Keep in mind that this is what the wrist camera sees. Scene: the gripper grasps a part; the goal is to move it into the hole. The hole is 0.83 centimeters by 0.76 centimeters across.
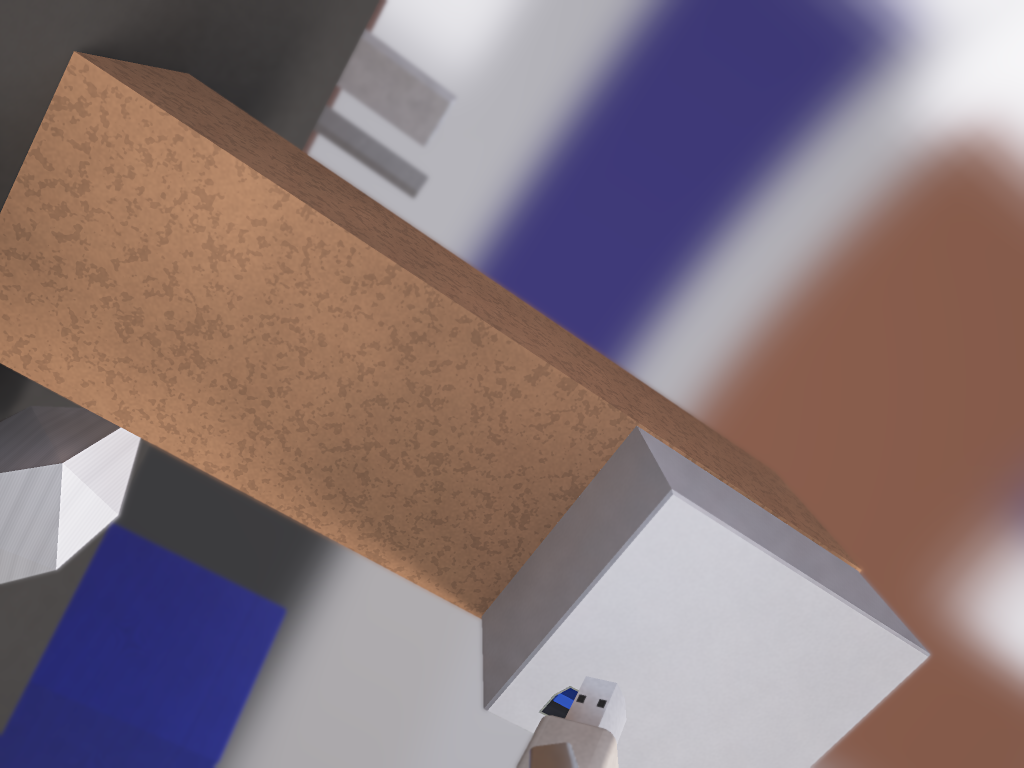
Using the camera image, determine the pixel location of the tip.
(603, 696)

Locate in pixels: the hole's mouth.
(570, 707)

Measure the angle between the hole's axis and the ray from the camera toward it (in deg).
46.0°

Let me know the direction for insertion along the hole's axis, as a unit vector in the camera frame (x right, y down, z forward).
[-0.05, -0.34, 0.94]

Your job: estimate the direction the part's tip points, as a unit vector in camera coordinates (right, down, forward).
[0.42, -0.28, 0.86]

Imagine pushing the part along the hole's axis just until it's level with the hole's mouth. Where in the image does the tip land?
(595, 663)

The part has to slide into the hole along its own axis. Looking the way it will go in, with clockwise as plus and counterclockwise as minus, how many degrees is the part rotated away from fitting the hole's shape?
-41.6°

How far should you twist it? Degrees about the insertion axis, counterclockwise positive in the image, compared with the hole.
-41.6

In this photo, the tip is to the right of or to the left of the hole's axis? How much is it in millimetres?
right, 6.2 mm

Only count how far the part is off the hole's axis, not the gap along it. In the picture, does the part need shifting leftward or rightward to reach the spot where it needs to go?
It needs shifting leftward.

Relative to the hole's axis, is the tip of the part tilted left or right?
right

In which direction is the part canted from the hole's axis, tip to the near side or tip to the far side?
far side

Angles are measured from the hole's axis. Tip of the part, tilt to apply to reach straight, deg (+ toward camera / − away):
7.6°

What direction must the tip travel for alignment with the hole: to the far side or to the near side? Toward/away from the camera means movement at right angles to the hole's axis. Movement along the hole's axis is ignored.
far side

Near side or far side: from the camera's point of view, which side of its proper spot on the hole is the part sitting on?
Near side

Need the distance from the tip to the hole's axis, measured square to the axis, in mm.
11.0 mm
